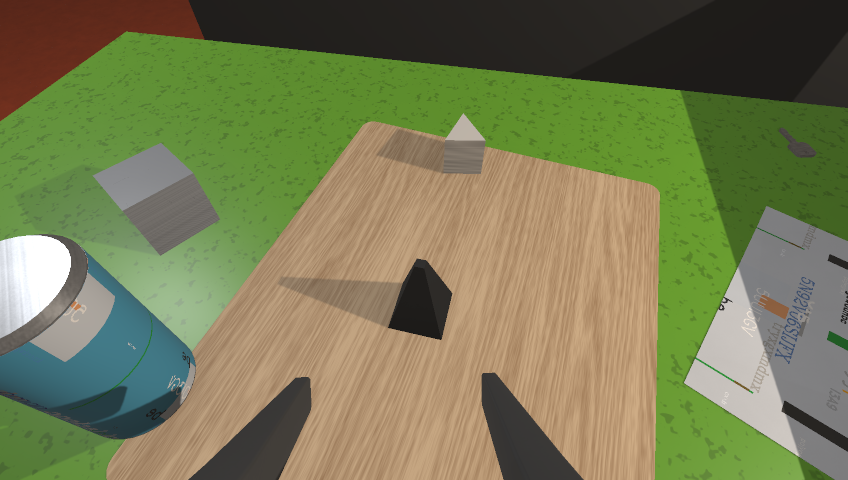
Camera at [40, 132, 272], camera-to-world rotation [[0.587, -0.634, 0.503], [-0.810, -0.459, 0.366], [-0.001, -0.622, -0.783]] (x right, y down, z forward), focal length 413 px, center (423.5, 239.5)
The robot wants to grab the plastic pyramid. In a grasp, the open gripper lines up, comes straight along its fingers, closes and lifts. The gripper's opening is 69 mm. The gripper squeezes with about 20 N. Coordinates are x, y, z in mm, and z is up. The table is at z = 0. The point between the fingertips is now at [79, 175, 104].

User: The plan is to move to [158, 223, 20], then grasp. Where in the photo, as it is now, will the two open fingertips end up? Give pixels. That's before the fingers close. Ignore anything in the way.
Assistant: [369, 299] and [468, 297]

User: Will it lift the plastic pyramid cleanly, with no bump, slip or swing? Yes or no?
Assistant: Yes
